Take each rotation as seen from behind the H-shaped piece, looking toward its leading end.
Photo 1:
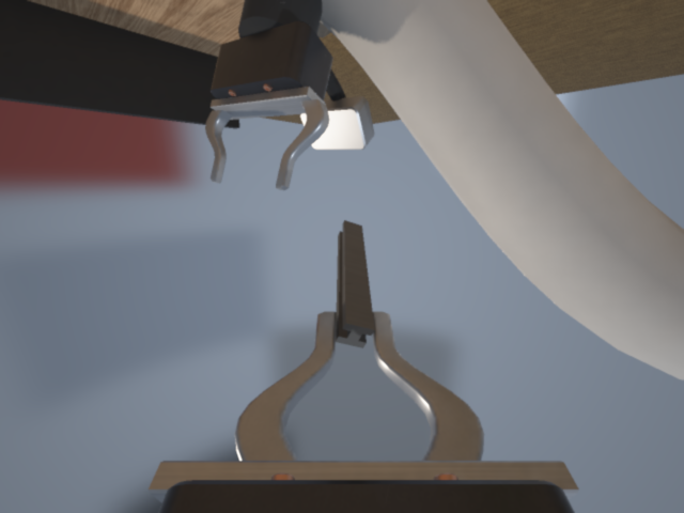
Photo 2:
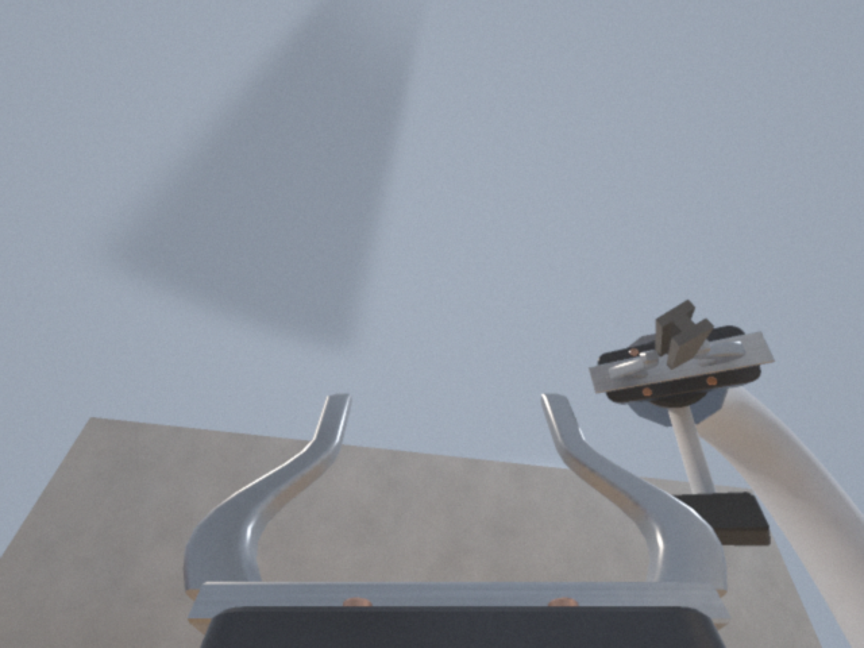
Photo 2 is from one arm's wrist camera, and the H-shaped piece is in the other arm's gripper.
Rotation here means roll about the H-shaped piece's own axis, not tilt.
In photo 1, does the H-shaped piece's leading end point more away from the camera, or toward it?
away
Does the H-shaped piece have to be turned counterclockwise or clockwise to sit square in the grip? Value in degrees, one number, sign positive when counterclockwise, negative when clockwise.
20
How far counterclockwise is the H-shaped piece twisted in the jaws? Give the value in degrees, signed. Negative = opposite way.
-20
